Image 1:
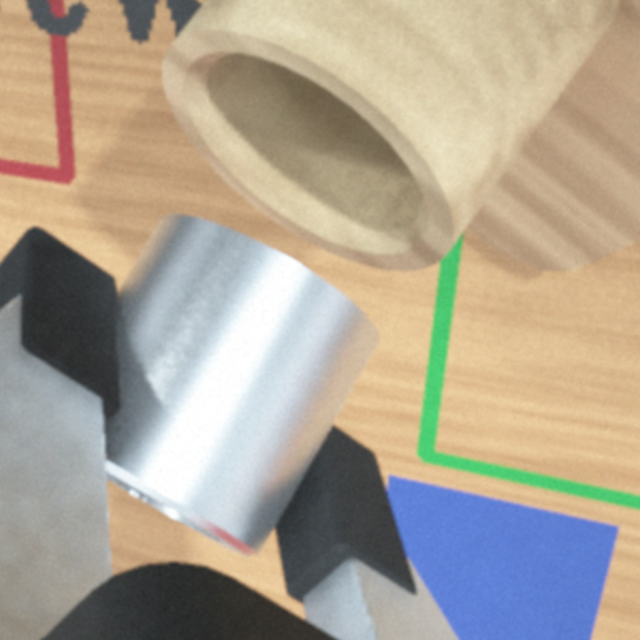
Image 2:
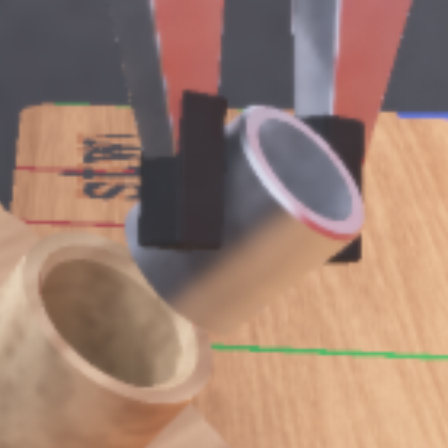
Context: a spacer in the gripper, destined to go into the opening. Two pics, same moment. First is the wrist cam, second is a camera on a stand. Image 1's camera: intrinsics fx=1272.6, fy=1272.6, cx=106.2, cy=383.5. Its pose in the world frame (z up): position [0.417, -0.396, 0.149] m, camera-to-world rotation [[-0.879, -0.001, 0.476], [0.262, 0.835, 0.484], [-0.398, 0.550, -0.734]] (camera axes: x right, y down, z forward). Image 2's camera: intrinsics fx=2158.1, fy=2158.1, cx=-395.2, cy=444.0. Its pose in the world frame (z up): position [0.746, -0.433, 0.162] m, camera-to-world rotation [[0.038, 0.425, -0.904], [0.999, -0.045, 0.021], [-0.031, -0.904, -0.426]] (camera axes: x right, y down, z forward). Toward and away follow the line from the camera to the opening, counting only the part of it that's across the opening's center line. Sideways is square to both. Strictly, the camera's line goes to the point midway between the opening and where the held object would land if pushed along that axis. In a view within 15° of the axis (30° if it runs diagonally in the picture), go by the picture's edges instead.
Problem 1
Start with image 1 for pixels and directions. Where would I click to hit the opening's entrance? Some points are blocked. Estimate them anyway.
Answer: (301, 158)
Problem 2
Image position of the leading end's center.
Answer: (268, 282)
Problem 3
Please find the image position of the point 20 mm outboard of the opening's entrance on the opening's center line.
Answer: (175, 323)
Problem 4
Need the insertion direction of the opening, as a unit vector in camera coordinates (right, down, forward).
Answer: [0.59, -0.78, 0.21]
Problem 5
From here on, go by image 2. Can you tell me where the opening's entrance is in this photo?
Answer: (118, 315)
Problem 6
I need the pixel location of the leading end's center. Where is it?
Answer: (186, 267)
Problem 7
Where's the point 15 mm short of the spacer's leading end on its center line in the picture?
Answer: (263, 204)
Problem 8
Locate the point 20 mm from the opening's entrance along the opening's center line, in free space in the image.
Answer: (198, 225)
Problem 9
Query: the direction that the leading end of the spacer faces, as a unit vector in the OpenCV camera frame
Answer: [-0.53, 0.53, 0.66]
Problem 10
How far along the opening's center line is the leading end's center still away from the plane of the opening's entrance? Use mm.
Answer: 10.9 mm
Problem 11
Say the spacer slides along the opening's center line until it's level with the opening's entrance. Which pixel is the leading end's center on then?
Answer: (143, 314)
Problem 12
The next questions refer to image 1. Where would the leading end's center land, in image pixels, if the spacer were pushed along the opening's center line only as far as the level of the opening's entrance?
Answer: (334, 193)
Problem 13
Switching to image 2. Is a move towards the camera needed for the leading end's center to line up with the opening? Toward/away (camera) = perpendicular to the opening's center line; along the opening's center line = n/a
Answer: Yes
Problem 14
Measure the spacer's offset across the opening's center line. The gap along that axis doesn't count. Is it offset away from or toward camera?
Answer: Away
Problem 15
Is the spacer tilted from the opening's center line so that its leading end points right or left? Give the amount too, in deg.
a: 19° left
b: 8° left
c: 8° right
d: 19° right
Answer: b
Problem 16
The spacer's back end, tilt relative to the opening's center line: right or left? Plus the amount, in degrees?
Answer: 8° right
